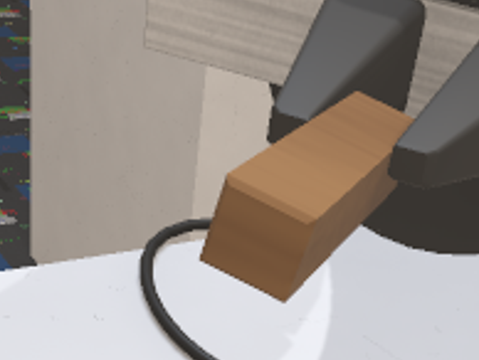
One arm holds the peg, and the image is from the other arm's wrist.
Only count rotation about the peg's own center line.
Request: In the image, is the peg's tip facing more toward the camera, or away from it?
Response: toward

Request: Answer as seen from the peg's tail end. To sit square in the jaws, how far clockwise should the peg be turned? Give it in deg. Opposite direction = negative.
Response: 10.4

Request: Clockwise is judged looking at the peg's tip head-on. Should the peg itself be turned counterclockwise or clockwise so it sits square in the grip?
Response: counterclockwise

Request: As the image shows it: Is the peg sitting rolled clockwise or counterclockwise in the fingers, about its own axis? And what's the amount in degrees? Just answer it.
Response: clockwise, 10.4°

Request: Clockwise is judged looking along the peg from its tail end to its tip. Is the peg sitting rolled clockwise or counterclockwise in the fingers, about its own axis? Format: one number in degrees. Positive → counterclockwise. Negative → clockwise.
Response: 10.4
